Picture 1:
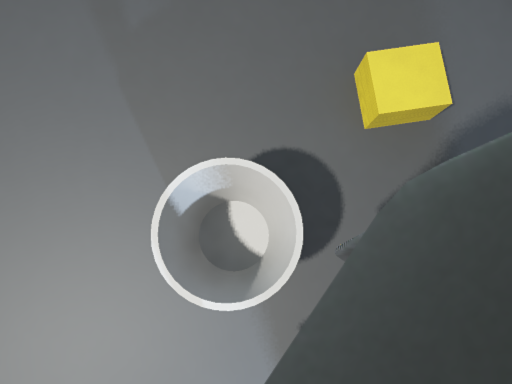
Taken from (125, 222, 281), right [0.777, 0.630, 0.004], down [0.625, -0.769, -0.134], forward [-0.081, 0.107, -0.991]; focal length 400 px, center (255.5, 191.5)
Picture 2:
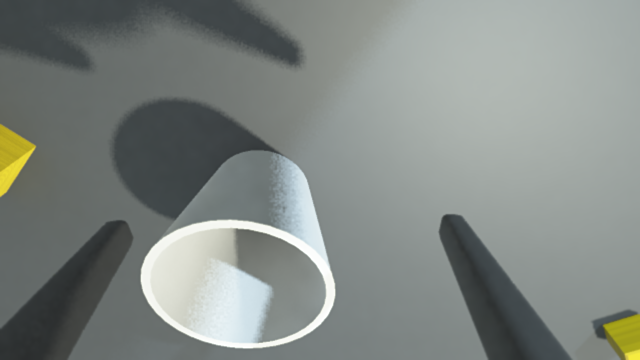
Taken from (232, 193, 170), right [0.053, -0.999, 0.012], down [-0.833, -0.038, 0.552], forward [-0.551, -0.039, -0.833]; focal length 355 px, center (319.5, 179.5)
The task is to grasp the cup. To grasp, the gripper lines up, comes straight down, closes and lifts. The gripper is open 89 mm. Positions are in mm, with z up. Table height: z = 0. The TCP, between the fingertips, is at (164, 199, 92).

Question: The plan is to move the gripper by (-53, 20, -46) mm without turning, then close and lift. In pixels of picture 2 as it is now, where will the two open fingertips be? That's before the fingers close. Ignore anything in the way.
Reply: (157, 248) and (344, 244)

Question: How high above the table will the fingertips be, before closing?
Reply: 46 mm

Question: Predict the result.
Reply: It's held firmly, and lifts cleanly.
